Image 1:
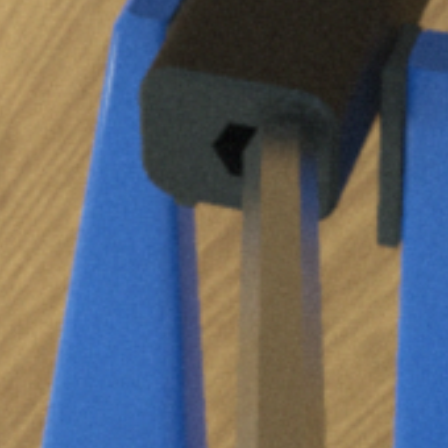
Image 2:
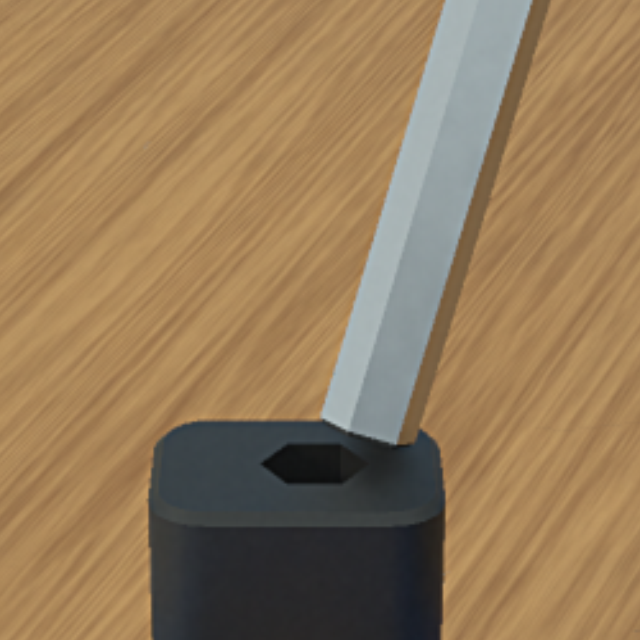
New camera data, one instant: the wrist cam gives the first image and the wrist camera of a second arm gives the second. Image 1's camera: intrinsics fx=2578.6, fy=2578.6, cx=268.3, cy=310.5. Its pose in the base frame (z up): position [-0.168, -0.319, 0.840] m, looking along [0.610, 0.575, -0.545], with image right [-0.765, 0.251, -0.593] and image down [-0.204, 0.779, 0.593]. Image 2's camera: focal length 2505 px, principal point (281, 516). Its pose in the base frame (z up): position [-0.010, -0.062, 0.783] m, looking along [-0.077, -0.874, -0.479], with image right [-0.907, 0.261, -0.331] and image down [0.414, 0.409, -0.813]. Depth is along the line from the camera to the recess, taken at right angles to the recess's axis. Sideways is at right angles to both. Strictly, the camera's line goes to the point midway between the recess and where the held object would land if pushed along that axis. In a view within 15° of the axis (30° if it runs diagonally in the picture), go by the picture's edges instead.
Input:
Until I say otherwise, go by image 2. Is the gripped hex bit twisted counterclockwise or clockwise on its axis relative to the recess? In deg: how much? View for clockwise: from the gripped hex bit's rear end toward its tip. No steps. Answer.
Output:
Counterclockwise, 2.4°

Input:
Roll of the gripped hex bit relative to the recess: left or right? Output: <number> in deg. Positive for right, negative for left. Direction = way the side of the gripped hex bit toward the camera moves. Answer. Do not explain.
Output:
2.4

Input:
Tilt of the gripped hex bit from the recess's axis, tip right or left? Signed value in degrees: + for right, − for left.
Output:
-16.1

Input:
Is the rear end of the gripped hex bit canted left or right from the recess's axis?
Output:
Right

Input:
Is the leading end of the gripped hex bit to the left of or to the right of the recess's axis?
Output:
Right

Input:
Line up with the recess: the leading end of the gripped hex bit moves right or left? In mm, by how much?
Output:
Left, 3.2 mm

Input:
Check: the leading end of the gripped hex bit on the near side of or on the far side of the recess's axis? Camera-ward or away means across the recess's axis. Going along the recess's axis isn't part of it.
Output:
Far side

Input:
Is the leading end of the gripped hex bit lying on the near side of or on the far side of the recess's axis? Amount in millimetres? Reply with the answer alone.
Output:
Far side, 1.9 mm

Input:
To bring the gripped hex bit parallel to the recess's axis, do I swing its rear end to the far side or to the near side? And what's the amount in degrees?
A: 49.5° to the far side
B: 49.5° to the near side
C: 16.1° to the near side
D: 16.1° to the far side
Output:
C

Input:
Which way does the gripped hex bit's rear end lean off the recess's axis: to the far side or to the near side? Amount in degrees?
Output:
Far side, 16.1°
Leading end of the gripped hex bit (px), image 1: (280, 150)
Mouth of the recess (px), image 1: (248, 152)
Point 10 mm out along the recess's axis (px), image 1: (212, 223)
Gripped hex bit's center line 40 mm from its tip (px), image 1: (280, 371)
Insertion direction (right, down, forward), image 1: [0.30, -0.64, 0.71]
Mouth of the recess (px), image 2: (314, 463)
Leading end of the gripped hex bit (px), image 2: (365, 435)
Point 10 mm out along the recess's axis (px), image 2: (315, 314)
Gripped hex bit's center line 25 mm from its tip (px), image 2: (483, 49)
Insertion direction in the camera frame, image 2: [0.00, 0.90, 0.44]
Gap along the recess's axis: 1.1 mm
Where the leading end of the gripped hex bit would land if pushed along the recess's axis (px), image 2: (365, 451)
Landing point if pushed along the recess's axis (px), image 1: (284, 142)
